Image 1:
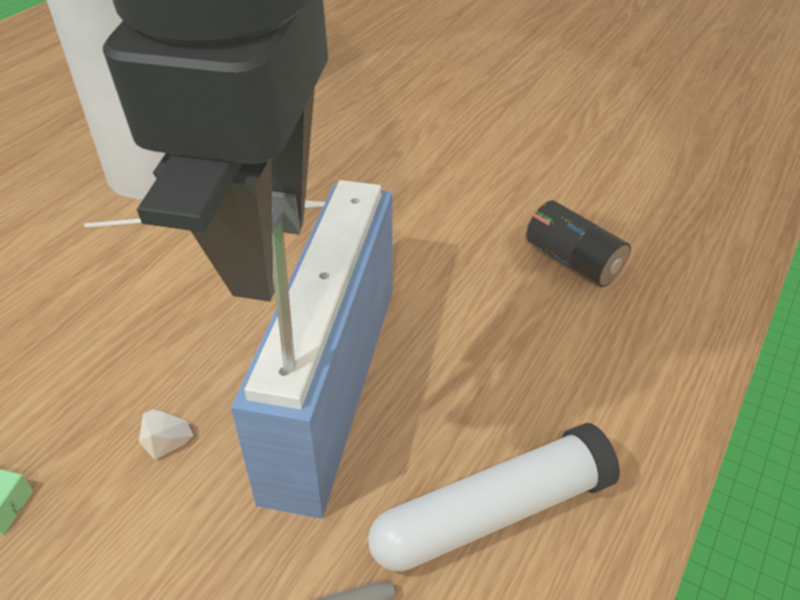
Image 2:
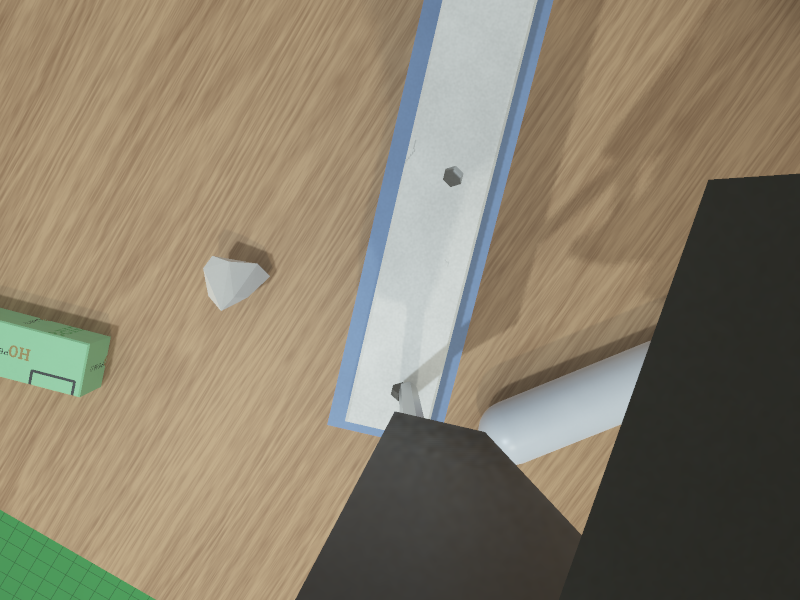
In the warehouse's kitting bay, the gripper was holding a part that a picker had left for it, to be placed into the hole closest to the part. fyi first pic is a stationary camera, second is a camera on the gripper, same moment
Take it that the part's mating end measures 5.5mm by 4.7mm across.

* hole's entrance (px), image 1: (284, 371)
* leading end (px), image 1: (289, 367)
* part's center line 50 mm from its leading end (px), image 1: (280, 273)
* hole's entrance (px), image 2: (400, 391)
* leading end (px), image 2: (407, 390)
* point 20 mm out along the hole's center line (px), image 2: (399, 417)
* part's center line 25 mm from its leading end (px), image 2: (411, 412)
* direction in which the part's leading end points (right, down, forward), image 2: [-0.01, -0.03, 1.00]
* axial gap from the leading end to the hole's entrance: 1 mm
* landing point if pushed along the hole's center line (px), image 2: (407, 388)
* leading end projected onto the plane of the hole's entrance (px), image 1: (289, 369)
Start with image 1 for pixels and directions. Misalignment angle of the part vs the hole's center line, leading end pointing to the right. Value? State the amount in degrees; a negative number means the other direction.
-2
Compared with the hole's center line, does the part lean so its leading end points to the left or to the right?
left
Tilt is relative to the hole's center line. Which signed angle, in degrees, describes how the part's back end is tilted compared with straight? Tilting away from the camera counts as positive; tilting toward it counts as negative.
+5°
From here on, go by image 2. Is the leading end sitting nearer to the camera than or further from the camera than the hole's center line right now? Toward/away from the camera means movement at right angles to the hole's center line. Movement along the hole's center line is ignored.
nearer
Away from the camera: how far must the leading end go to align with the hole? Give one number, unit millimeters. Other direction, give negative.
1
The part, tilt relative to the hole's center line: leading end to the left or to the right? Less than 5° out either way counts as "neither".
neither
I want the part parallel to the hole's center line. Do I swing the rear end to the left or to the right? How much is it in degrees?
left, 1°
